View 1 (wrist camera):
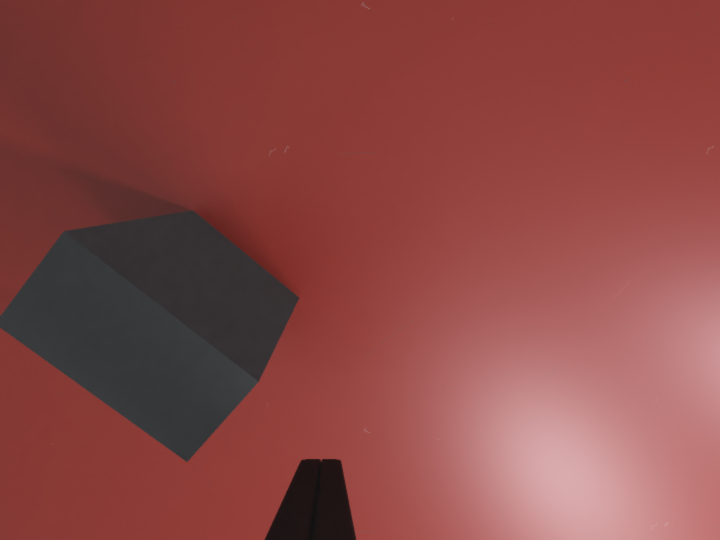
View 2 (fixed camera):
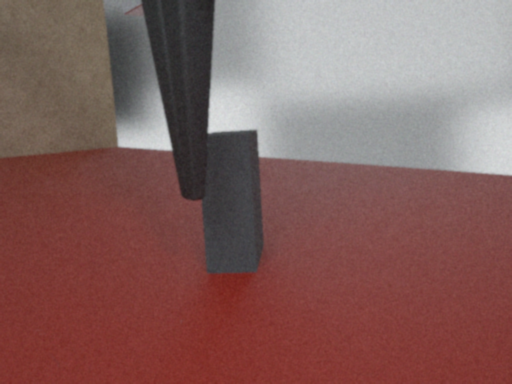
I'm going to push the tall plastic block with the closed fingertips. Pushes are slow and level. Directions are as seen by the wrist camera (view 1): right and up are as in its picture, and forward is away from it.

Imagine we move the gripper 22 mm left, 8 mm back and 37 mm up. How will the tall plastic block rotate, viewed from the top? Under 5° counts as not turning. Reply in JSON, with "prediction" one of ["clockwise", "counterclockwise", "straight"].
{"prediction": "counterclockwise"}

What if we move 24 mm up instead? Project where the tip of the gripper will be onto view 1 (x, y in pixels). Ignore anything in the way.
(321, 388)

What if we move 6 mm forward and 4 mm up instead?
(322, 444)

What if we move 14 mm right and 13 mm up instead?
(366, 425)
